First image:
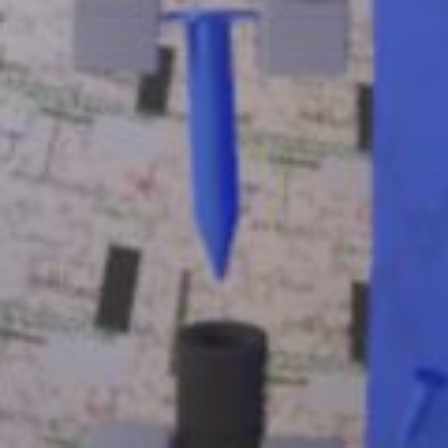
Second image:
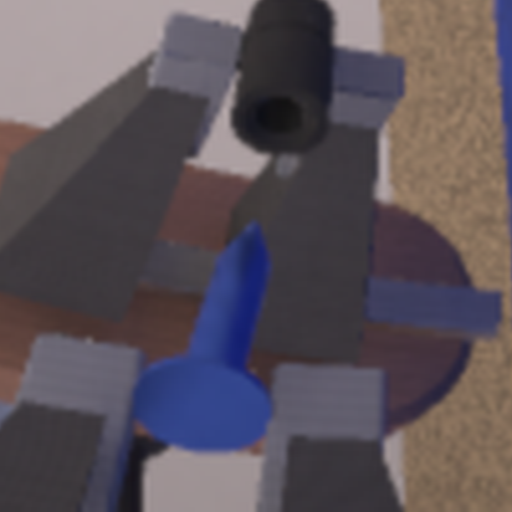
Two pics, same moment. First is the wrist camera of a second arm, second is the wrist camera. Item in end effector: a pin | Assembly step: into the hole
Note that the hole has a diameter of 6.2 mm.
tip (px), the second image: (255, 224)
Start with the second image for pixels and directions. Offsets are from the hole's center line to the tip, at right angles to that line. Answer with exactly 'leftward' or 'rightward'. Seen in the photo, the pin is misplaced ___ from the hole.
leftward
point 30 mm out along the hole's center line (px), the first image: (229, 128)
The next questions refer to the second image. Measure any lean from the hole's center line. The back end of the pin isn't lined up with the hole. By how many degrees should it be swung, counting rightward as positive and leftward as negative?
+4°
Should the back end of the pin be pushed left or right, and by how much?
Right, 4°
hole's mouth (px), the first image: (223, 335)
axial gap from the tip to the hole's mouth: 11.2 mm
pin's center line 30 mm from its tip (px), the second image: (209, 380)
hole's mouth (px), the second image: (279, 122)
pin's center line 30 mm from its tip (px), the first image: (209, 50)
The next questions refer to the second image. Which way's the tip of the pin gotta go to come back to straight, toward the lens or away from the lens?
Toward
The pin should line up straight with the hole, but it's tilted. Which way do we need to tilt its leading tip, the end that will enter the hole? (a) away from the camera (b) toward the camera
b
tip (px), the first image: (220, 281)
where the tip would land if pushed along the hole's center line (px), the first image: (217, 358)
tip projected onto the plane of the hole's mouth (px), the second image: (264, 165)
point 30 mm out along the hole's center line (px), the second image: (256, 294)
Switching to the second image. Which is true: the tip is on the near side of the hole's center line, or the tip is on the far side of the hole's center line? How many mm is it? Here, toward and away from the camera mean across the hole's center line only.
far side, 7.7 mm
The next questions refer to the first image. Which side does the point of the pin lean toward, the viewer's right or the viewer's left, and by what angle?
The viewer's right, 4°
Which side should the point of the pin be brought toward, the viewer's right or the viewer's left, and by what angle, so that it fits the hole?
The viewer's left, 4°
